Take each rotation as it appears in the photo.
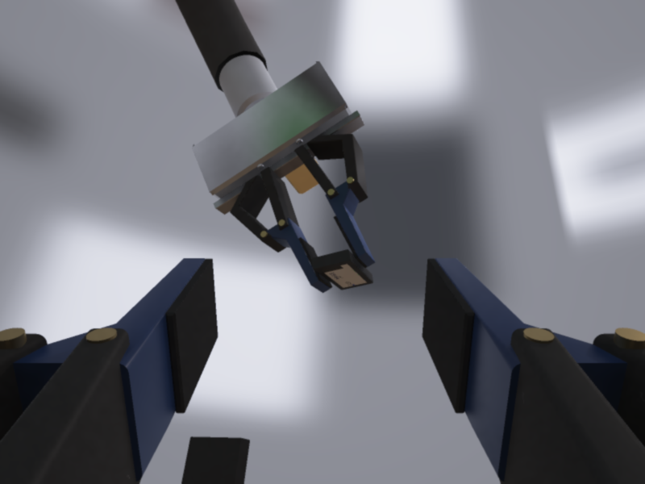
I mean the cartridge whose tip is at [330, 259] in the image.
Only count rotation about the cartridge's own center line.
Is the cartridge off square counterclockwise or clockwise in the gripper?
clockwise
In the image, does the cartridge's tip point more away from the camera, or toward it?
toward
